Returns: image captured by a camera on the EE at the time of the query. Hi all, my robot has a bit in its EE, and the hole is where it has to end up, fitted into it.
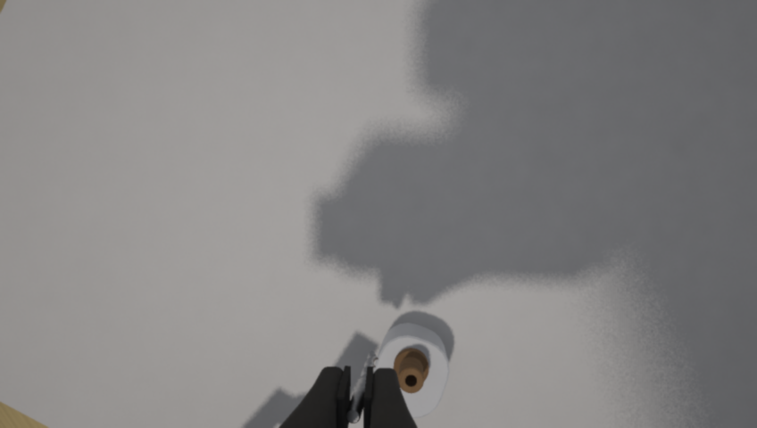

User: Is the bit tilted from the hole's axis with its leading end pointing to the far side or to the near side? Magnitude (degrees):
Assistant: Near side, 1.2°

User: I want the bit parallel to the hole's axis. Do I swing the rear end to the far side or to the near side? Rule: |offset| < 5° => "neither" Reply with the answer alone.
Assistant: neither
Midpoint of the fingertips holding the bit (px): (358, 391)
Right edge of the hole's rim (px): (417, 381)
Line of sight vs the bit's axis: 16.1°

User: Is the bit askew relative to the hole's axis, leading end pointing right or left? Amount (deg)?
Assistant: Right, 1.0°
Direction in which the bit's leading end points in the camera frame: [0.08, 0.00, 1.00]

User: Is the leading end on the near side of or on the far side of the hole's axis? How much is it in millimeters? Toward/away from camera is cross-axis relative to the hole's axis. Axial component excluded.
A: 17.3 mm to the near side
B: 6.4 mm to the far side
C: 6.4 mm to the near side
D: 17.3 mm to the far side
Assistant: C
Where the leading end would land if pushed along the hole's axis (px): (373, 354)
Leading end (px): (373, 355)
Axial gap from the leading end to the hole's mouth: 1.2 mm
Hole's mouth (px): (411, 380)
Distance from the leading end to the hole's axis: 14.3 mm
